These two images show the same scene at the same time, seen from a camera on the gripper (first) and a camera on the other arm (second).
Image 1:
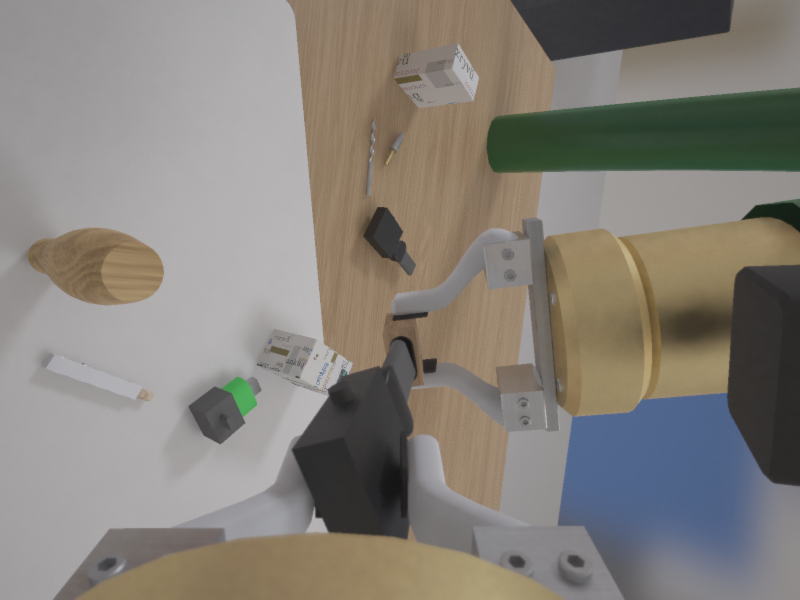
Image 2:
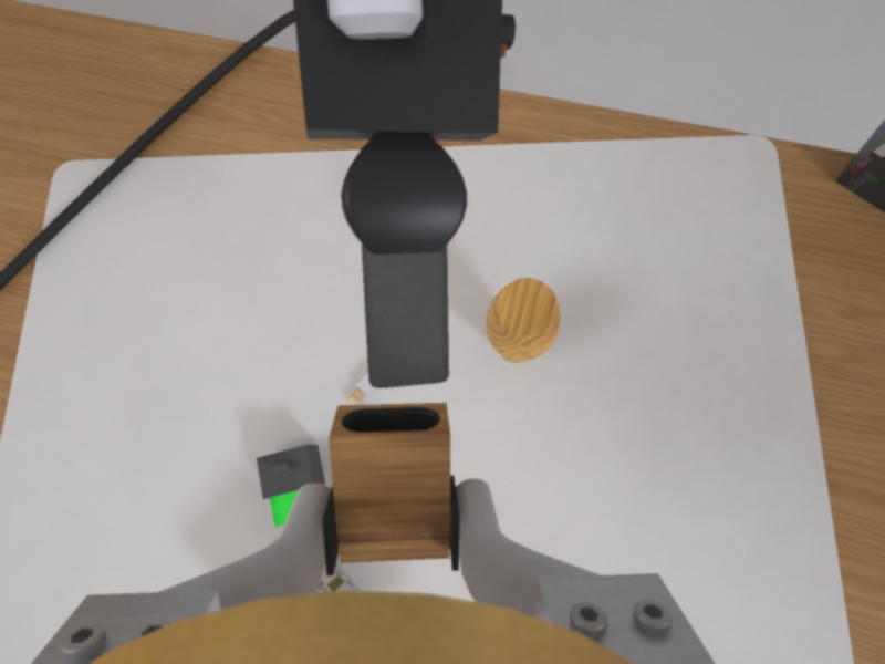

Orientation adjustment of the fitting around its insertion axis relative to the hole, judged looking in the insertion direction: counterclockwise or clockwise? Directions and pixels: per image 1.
clockwise
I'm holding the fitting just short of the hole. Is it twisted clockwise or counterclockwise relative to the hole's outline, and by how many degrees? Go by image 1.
Counterclockwise, 10 degrees.
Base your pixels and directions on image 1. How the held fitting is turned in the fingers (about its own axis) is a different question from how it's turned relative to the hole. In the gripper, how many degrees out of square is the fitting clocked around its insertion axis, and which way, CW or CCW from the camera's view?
20° CCW
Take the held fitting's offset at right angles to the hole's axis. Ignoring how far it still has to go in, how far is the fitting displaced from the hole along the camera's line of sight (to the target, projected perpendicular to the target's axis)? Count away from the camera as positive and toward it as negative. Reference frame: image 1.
-4.0 mm
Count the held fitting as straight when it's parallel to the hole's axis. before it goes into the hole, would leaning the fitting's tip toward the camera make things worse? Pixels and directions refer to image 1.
yes
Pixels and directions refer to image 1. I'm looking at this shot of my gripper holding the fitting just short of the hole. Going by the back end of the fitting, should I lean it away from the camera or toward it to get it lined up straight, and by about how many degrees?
Toward the camera, 2°
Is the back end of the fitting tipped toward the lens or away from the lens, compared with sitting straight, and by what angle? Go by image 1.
Away from the lens, 2°
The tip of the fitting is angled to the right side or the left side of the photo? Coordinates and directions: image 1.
It is angled to the right side.
